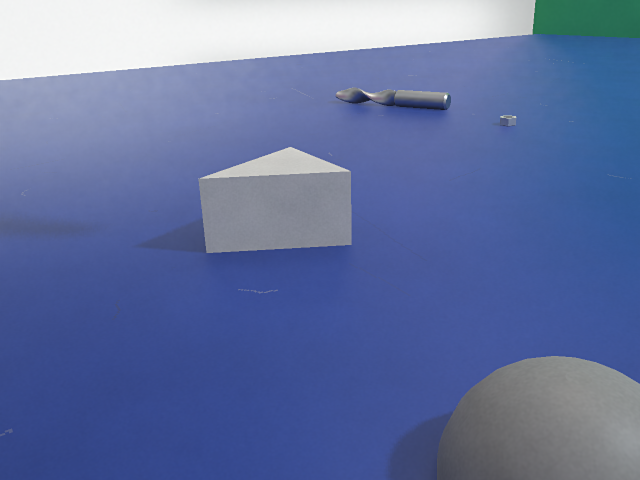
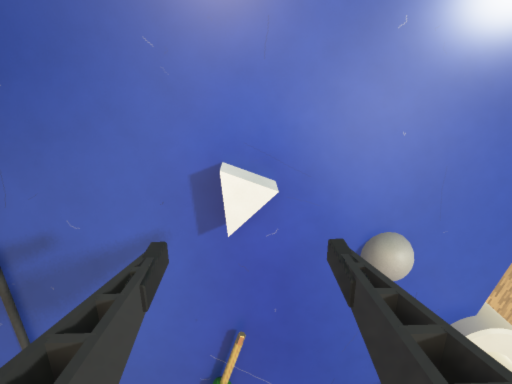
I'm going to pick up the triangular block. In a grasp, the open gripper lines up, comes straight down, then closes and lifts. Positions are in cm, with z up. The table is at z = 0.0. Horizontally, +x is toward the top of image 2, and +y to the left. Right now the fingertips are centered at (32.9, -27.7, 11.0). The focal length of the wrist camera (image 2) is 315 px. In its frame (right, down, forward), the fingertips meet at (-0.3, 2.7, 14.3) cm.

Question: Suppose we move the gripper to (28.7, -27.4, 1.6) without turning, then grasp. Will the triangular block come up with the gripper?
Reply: No

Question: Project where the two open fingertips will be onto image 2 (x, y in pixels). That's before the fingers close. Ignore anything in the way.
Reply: (197, 240) and (290, 238)

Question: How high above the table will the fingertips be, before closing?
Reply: 1.6 cm

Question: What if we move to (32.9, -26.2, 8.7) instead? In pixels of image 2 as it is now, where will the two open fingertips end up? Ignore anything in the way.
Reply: (148, 231) and (287, 228)

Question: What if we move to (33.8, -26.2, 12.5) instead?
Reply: (118, 251) and (300, 247)

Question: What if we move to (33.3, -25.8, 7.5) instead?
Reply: (147, 214) and (278, 212)

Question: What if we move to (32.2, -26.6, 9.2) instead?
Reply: (156, 246) and (296, 243)

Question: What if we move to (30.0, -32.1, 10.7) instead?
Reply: (264, 299) and (408, 296)

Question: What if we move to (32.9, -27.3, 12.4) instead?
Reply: (151, 270) and (326, 266)

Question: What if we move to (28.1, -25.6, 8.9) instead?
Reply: (146, 309) and (274, 306)

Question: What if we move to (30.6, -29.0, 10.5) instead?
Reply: (201, 288) and (346, 285)
